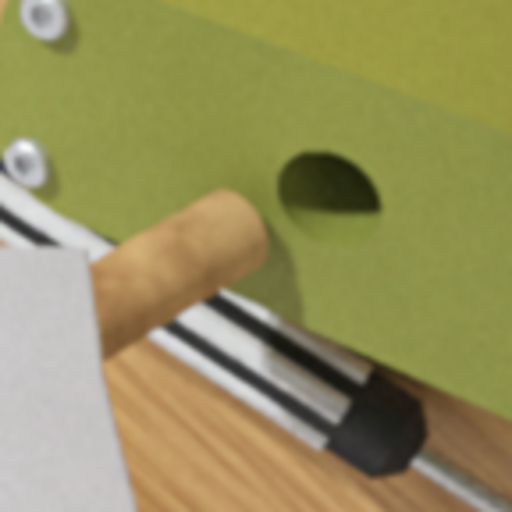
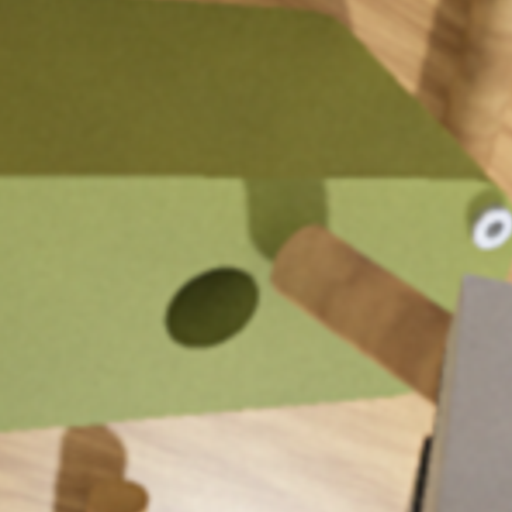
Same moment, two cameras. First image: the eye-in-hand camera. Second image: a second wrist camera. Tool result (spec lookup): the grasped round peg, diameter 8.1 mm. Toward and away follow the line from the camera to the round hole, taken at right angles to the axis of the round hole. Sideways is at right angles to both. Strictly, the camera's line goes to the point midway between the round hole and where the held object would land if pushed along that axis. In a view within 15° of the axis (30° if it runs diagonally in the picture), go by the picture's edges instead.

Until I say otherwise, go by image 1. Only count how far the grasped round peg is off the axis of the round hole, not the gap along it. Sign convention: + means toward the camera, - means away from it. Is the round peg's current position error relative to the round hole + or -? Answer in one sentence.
The error is -.

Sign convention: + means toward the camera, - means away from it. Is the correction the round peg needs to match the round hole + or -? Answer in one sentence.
The correction is +.

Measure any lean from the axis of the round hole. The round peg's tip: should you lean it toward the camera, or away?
away

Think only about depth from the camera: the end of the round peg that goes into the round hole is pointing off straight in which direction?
Toward the camera

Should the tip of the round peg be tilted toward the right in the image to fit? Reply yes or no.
no

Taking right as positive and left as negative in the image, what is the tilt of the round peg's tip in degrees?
16°
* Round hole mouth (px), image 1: (328, 198)
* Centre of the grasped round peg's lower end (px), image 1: (235, 229)
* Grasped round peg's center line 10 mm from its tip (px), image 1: (160, 274)
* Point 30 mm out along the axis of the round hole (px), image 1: (182, 391)
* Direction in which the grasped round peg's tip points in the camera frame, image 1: [0.77, -0.35, 0.53]
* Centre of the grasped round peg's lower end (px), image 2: (301, 260)
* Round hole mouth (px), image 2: (212, 308)
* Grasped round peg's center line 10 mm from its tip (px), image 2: (368, 306)
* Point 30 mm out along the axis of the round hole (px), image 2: (334, 501)
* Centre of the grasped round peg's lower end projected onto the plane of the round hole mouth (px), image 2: (295, 252)
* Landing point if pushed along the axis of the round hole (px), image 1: (242, 221)
